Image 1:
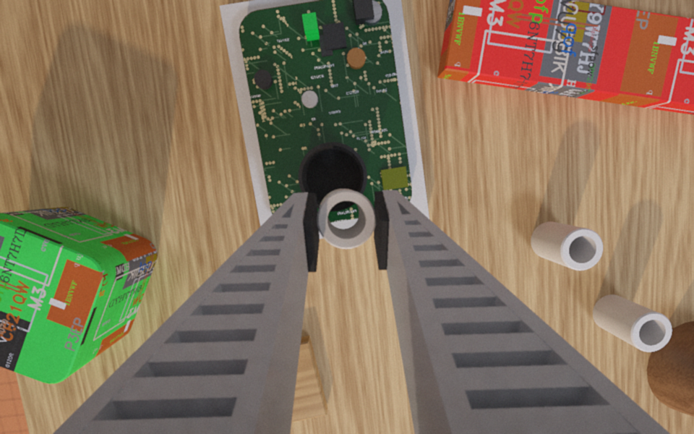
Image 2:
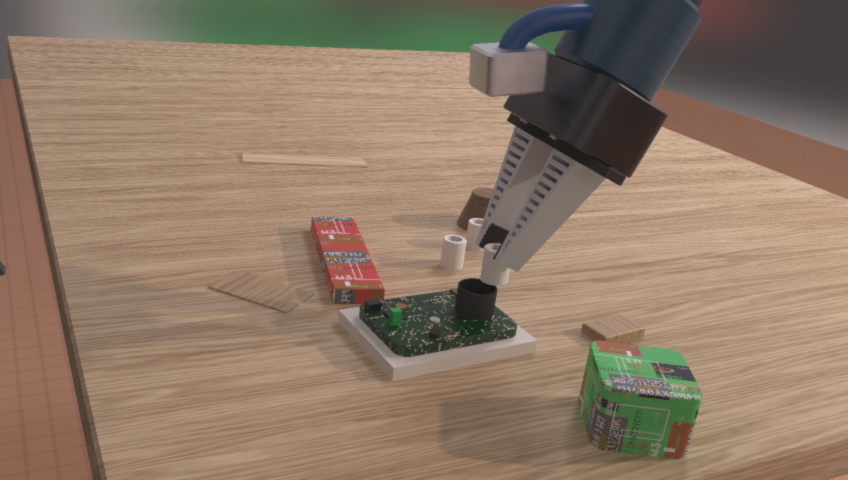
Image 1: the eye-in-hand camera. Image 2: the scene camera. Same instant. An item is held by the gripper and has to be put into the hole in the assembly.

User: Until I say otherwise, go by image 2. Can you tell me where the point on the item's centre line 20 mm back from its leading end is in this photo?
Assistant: [498, 249]
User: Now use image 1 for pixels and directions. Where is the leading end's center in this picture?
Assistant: [343, 213]
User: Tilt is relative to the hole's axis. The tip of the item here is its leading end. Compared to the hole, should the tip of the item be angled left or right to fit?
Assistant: Right.
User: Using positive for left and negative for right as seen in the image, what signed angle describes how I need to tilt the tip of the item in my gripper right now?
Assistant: -2°
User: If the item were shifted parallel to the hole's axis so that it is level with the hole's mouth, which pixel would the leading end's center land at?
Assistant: [343, 212]
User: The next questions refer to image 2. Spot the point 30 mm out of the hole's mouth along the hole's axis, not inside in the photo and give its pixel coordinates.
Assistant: [484, 240]
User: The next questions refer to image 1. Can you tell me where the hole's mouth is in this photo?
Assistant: [332, 177]
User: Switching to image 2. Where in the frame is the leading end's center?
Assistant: [494, 280]
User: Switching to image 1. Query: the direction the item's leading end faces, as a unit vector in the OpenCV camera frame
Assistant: [-0.06, -0.10, 0.99]
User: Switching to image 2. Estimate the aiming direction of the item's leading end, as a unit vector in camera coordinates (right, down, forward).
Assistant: [-0.09, 0.94, 0.33]
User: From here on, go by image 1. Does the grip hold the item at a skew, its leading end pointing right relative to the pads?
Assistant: no
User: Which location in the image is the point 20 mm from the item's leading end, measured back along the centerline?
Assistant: [346, 219]
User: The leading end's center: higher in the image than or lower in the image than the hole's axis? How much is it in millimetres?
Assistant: lower, 12.3 mm
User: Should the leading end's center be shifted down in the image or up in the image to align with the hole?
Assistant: up
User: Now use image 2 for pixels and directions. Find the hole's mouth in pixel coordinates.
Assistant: [477, 286]
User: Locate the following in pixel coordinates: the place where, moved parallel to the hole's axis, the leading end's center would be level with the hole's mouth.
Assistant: [493, 282]
